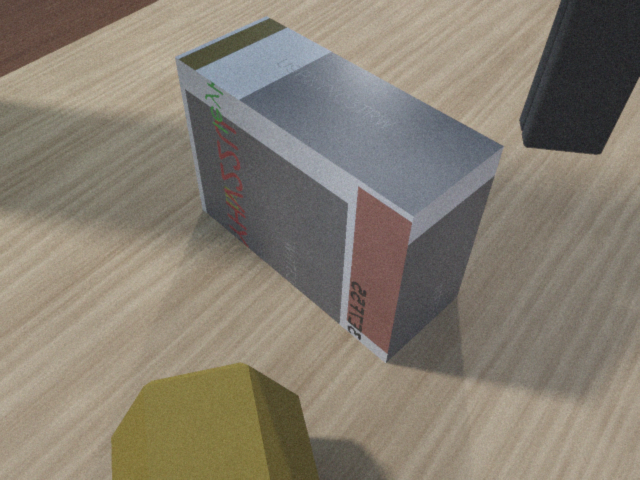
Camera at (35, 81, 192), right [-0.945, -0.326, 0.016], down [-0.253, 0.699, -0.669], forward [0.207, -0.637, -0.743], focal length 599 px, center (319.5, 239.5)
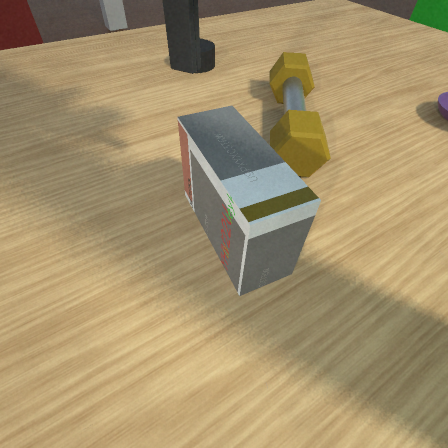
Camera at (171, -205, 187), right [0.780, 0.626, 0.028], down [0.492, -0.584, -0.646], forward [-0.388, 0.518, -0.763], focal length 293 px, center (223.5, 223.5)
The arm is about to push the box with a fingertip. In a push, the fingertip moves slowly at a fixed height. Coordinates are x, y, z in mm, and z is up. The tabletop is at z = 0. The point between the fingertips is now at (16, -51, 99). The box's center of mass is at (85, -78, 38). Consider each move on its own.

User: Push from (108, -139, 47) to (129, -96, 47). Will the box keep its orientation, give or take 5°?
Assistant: No

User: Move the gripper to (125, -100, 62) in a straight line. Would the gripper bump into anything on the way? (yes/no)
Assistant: yes

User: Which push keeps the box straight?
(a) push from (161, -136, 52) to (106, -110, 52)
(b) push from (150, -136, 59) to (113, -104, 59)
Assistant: (b)

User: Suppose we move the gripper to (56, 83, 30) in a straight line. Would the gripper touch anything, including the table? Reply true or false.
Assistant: true

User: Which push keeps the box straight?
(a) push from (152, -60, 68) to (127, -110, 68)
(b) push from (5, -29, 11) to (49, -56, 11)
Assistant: (b)

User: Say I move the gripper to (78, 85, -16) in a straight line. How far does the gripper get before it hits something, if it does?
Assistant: About 102 mm
